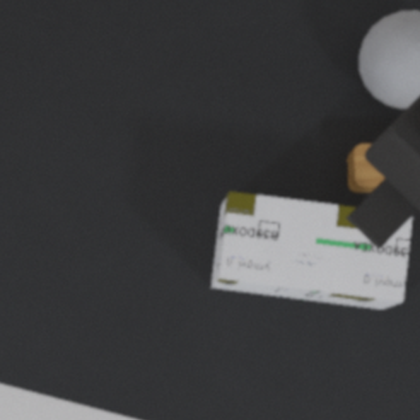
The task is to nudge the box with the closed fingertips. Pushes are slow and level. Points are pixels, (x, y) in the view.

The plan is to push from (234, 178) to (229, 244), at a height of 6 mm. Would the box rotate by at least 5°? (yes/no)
yes
